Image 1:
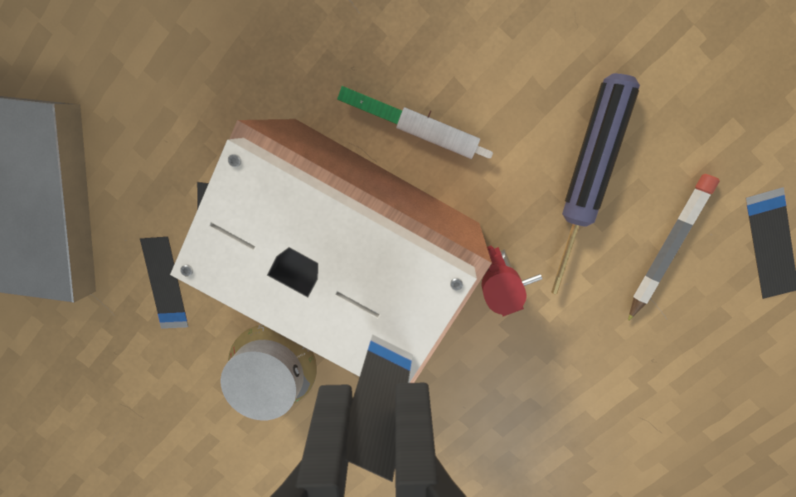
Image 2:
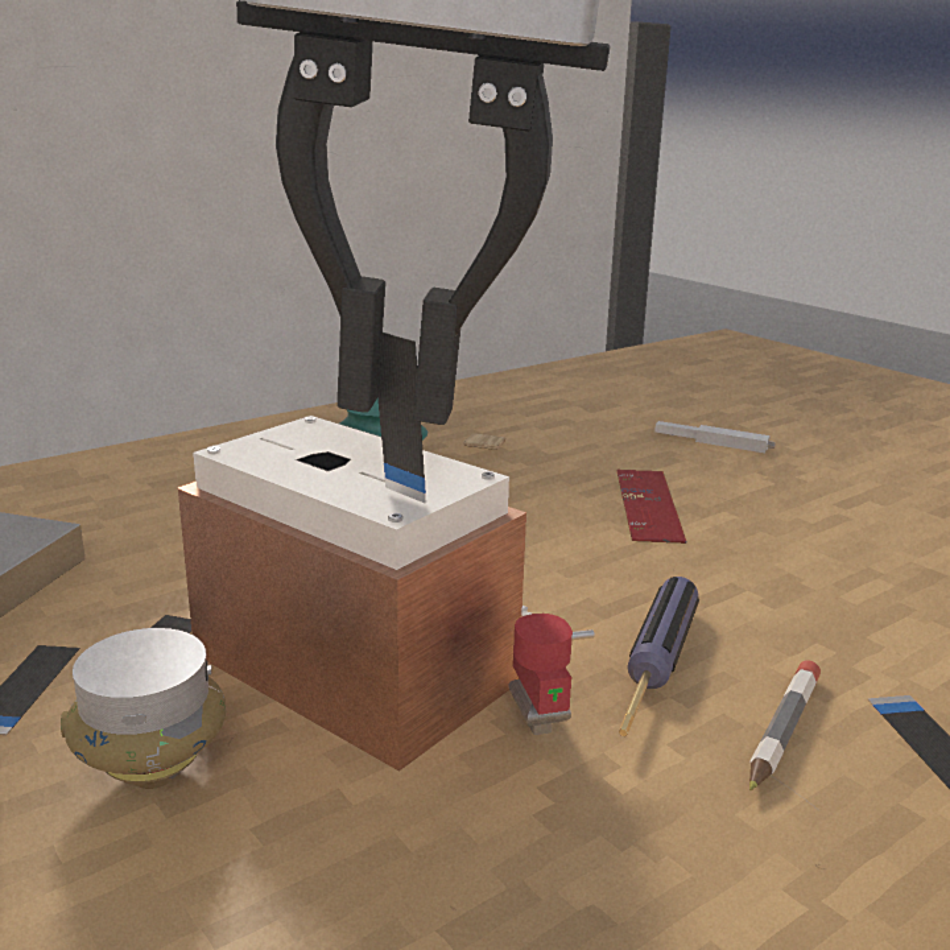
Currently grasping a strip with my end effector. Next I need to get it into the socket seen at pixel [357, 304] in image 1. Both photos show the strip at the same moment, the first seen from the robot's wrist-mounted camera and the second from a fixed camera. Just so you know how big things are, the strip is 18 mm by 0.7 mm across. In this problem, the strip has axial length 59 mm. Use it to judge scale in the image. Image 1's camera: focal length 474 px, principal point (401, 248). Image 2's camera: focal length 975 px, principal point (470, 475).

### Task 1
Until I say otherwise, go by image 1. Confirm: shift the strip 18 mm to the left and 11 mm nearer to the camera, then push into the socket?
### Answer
No. Tilt the strip's tail end 9° nearer to the camera, pivoting on its leading end. Then make that move, and push it straight in.
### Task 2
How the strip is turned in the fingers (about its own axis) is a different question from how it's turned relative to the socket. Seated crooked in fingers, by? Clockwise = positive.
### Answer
+28°
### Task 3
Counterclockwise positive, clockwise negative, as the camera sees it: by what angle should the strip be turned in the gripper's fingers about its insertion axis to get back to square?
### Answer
28°
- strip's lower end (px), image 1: (392, 344)
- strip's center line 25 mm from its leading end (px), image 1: (382, 388)
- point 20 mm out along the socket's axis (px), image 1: (347, 326)
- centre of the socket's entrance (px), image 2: (378, 478)
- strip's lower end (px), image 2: (405, 495)
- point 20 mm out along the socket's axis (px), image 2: (378, 426)
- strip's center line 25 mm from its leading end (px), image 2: (400, 430)
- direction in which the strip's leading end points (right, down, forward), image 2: [0.03, 0.86, 0.51]
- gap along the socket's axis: 1 mm
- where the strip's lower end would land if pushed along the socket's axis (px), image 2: (405, 499)
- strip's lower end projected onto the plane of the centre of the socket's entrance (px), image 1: (392, 343)
